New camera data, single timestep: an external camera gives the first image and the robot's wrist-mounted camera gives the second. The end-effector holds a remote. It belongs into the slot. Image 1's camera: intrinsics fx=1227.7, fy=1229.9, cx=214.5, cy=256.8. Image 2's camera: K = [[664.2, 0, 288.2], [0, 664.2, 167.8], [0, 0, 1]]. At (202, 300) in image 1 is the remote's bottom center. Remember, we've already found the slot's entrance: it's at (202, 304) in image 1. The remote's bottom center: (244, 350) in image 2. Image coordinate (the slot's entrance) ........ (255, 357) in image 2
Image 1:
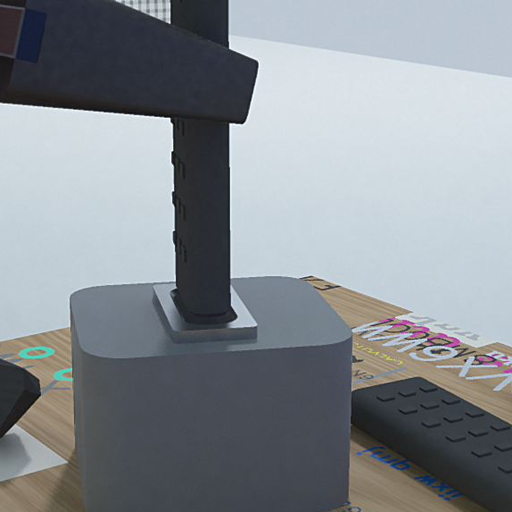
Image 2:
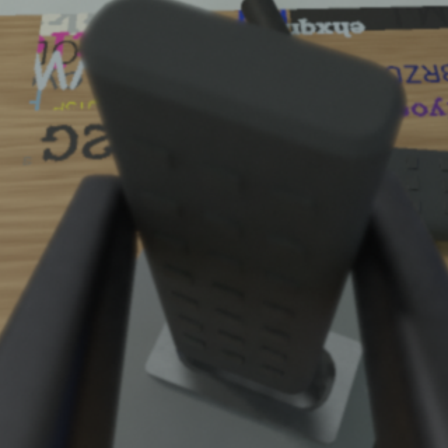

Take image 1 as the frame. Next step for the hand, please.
Shift the remote 3 mm towards the camera. Then push it straight in.
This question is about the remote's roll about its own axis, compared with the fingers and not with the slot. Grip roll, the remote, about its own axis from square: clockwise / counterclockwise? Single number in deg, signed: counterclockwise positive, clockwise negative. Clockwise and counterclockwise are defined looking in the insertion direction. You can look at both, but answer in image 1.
-22.6
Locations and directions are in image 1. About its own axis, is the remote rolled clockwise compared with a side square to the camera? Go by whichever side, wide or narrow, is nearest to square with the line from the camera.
No
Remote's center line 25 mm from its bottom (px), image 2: (243, 314)
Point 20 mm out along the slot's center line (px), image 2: (256, 329)
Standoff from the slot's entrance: 0 mm
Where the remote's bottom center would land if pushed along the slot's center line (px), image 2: (244, 350)
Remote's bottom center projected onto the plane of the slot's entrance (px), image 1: (202, 301)
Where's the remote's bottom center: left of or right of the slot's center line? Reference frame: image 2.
Left
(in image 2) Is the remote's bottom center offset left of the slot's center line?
Yes
